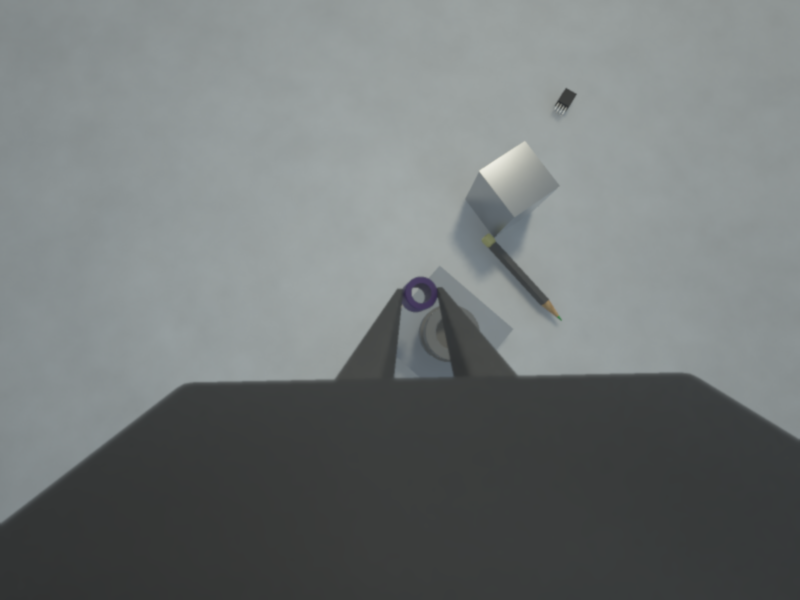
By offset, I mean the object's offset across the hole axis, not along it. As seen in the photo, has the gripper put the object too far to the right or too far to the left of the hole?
It has put it too far to the left.
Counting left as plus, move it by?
-25.6 mm
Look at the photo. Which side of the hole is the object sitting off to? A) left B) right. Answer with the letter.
A
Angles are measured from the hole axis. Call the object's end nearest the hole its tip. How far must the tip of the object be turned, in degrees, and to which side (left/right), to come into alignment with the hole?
8 degrees, right
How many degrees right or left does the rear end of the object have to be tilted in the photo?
8° left.
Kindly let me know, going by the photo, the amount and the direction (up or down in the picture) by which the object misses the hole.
Up, 21.7 mm
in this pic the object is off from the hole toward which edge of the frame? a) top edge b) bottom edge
a
